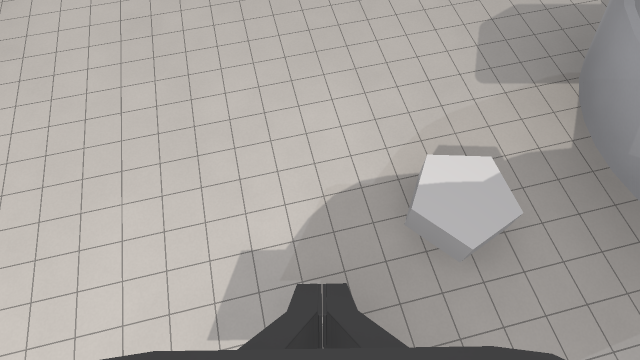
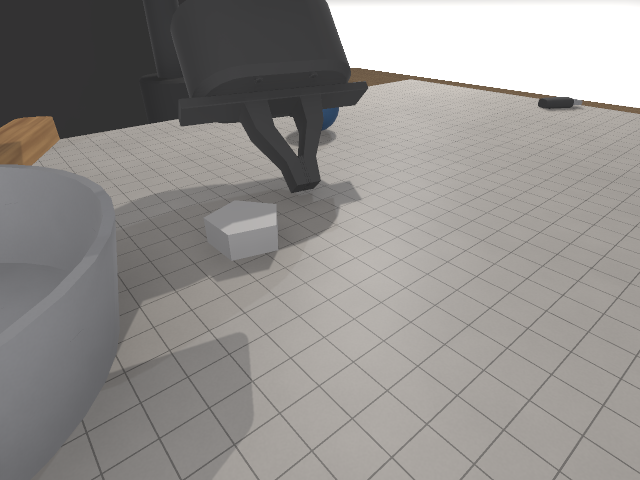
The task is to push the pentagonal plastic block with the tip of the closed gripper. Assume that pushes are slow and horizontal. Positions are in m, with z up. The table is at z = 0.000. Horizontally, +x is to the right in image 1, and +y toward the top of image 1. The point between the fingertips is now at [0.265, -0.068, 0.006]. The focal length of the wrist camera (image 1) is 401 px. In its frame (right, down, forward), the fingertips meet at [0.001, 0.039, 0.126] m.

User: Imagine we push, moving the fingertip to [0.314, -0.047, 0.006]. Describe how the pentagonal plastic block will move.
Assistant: It slides, and turns counterclockwise by about 35° (seen from above).

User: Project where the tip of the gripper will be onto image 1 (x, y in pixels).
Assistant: [465, 240]

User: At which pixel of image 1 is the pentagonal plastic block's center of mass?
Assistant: [458, 203]
